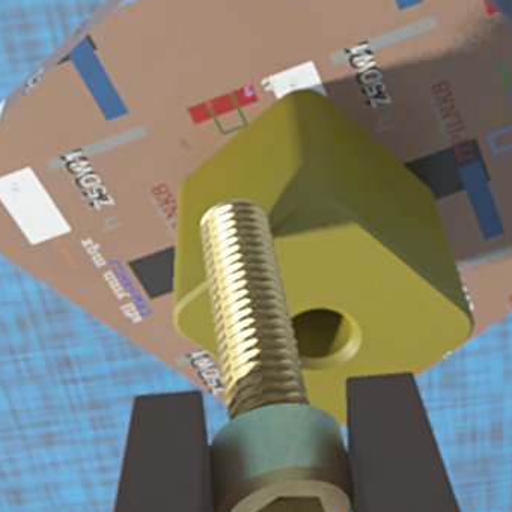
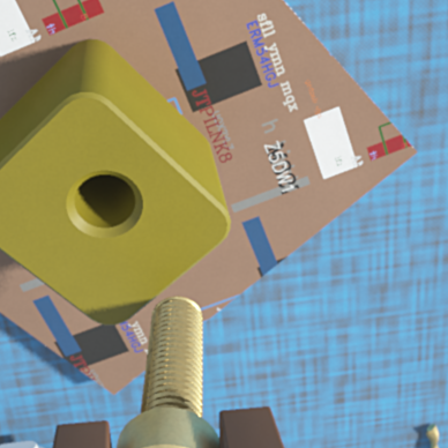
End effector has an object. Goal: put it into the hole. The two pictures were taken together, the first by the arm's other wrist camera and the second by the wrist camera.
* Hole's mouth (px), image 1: (318, 339)
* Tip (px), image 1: (234, 222)
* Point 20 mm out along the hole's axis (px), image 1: (330, 423)
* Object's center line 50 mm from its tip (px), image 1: (282, 482)
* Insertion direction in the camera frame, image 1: [-0.07, -0.51, 0.86]
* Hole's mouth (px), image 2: (104, 205)
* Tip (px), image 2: (177, 317)
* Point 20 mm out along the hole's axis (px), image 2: (103, 254)
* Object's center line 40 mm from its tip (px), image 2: (170, 433)
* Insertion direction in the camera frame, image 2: [-0.07, -0.46, 0.89]
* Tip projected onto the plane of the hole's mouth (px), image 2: (176, 314)
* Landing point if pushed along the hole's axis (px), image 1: (233, 219)

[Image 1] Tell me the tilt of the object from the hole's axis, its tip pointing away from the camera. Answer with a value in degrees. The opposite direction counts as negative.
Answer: -6

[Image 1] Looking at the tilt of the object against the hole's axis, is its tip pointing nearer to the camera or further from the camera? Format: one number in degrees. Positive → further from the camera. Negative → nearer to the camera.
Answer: -6

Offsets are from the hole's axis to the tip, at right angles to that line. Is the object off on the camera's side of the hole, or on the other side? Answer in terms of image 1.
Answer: the camera's side

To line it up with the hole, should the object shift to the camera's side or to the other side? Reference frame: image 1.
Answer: the other side

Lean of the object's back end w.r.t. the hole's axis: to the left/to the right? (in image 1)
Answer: Right

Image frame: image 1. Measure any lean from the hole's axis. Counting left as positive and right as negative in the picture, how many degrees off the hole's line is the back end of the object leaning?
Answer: -5°

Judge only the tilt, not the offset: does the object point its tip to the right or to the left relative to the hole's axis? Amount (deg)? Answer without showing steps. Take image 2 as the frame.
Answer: Right, 6 degrees

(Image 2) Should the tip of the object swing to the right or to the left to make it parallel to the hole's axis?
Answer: Left
